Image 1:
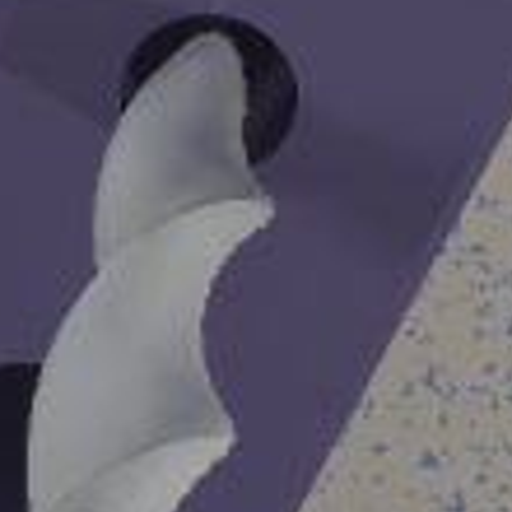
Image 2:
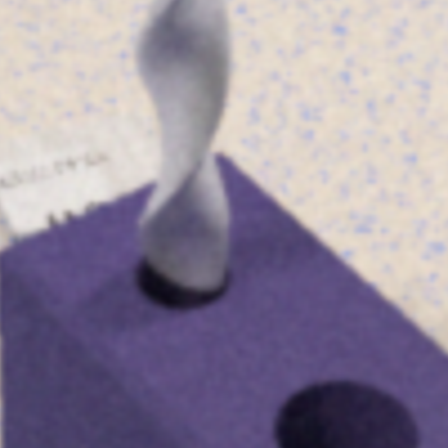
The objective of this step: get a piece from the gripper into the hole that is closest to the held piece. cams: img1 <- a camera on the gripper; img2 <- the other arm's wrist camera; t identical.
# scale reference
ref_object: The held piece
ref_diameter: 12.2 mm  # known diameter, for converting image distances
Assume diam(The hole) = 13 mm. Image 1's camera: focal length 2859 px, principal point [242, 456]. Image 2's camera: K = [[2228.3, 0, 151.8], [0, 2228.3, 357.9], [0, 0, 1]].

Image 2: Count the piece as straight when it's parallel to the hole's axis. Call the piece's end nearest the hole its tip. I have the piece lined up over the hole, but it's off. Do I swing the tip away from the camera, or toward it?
Toward the camera.
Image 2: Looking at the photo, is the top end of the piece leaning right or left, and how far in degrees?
Left, 2°
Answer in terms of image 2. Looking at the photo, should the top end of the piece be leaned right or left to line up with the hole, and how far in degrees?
Right, 2°
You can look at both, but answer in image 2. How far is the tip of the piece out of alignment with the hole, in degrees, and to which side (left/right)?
2 degrees, right
